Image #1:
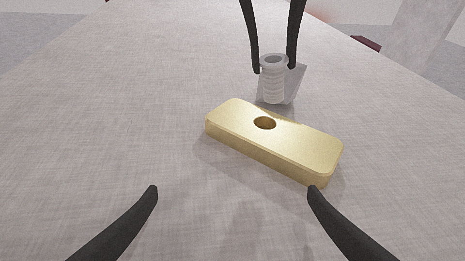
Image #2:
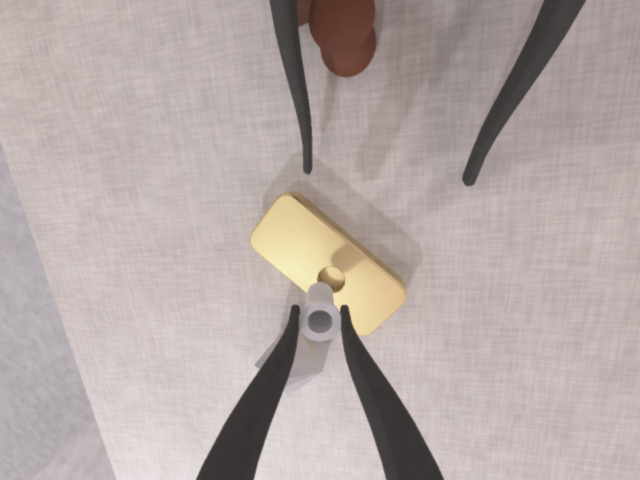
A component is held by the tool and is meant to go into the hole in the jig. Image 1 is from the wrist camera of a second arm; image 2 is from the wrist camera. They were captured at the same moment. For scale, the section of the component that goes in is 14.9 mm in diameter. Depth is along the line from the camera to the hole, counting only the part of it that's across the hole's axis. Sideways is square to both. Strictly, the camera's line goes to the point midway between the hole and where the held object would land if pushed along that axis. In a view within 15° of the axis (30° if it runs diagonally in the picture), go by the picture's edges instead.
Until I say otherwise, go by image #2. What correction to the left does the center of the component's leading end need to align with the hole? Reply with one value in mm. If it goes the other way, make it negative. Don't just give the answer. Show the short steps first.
Tip at (319, 294), hole at (331, 280)
Gap along the axis ≈ 23.1 mm
Pushed straight in, it lands at (326, 278)
Its miss has a component of 4.4 px to the left
Scale that way ≈ 1.55 px/mm
Offset = 4.4 / 1.55 = 2.8 mm
Answer: -2.8
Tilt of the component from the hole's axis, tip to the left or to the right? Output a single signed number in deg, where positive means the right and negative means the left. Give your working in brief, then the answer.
Tip at (319, 294)
30 mm back along its center line: (319, 321)
If it were straight, that would be at (307, 322)
The difference has a component of 10.9 px to the right
At about 2.16 px/mm, that's 10.9 / 2.16 = 5.0 mm
Its tail end leans asin(5.0 / 30) = 10° that way, so its tip points to the left
Answer: -10
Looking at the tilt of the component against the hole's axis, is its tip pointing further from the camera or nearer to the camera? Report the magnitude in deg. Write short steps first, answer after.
Tip at (319, 294)
30 mm back along its center line: (319, 321)
If it were straight, that would be at (307, 322)
The difference has a component of 5.5 px nearer to the camera
At about 1.86 px/mm, that's 5.5 / 1.86 = 3.0 mm
Its tail end leans asin(3.0 / 30) = 6° that way, so its tip points further from the camera
Answer: Further, 6°
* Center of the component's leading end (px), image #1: (273, 98)
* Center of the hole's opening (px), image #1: (265, 122)
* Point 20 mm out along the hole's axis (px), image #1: (269, 101)
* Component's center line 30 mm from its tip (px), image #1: (273, 59)
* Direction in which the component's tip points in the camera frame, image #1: [0.12, 0.75, 0.65]
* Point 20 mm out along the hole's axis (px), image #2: (325, 293)
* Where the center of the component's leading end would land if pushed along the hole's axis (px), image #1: (268, 123)
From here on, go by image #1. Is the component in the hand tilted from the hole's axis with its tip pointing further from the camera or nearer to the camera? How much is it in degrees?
Further, 5°
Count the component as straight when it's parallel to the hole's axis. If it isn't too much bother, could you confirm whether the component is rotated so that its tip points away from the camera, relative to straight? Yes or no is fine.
Yes
